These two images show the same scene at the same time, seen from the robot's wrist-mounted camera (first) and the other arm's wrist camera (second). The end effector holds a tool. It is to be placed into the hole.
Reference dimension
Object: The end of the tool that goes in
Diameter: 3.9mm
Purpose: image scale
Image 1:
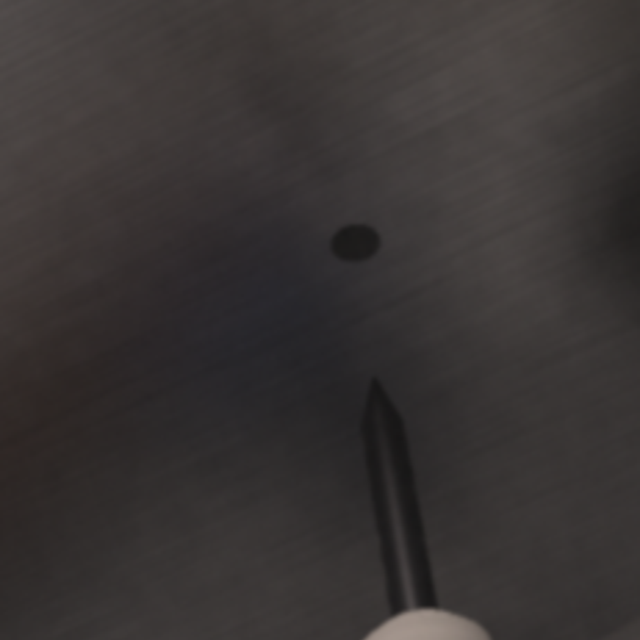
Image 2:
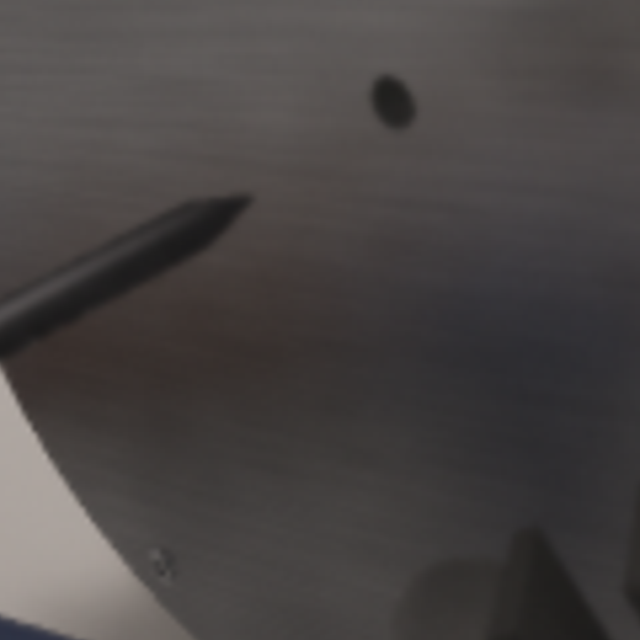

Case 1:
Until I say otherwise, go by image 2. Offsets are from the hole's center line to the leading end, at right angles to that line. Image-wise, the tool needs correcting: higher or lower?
Higher

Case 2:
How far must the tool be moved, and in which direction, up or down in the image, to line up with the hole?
1.6 mm up

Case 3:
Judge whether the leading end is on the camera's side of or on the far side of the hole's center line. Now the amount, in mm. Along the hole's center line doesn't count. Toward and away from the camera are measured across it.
Far side, 2.1 mm

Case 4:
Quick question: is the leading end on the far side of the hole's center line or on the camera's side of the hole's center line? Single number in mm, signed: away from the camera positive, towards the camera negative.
2.1
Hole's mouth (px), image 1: (355, 243)
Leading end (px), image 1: (374, 379)
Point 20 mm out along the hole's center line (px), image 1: (381, 391)
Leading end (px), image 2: (251, 197)
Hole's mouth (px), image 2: (392, 103)
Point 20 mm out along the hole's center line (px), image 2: (219, 190)
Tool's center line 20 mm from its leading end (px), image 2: (54, 300)
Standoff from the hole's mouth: 15.9 mm
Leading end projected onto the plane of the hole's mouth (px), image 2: (385, 127)
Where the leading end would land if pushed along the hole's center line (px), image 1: (354, 264)
